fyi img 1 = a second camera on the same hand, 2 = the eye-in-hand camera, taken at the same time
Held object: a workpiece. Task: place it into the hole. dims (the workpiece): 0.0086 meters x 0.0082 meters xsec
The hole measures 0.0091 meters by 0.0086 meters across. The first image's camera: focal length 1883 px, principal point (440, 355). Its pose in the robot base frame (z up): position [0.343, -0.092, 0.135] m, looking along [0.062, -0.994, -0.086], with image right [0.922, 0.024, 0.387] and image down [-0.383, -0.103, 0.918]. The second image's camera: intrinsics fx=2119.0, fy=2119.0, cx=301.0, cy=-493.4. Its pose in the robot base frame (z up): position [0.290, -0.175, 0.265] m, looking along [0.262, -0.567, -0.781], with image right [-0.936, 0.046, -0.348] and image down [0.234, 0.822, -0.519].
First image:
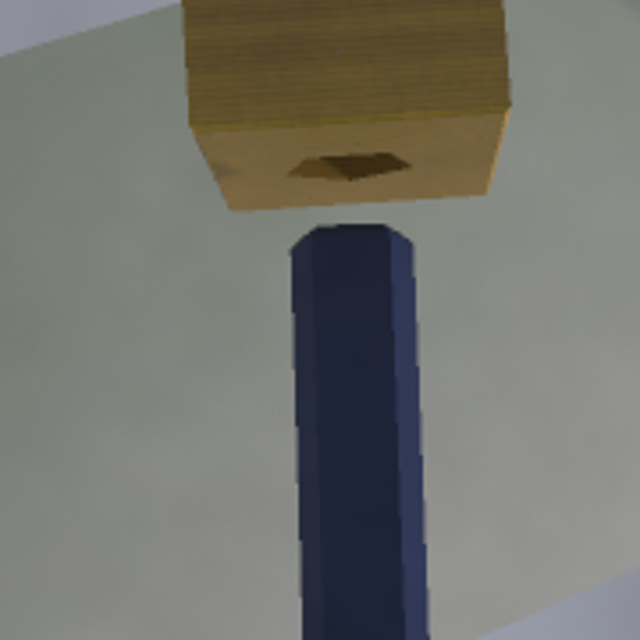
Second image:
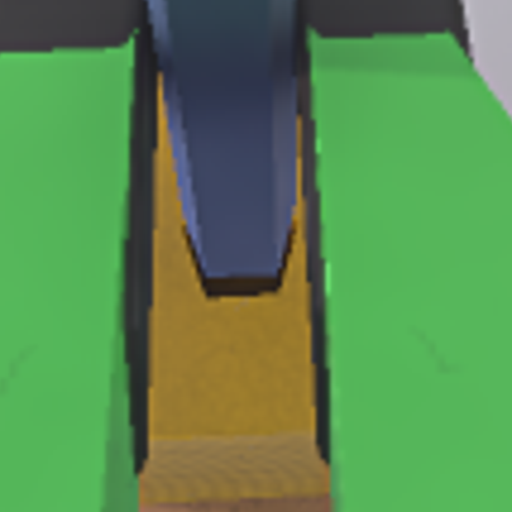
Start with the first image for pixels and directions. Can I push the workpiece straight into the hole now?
Yes. It's lined up and straight, so guide it straight in.
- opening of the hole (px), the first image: (349, 167)
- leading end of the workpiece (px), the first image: (351, 233)
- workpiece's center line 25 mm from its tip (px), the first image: (364, 597)
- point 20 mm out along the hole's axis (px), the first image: (368, 454)
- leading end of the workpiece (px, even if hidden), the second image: (239, 227)
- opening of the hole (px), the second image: (241, 244)
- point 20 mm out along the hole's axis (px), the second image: (225, 163)
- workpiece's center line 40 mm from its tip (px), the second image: (225, 52)
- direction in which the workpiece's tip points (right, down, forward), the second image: [0.00, 0.54, 0.84]
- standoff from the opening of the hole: 4.6 mm
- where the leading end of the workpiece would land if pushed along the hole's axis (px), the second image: (243, 244)
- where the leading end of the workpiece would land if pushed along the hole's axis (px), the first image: (346, 167)
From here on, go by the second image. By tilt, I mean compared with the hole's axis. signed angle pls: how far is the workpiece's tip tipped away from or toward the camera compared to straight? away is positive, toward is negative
+2°
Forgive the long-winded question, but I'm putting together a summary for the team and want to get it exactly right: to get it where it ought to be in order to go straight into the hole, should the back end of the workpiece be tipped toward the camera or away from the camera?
Away
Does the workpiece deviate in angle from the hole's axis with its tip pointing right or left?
left
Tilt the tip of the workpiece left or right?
Right
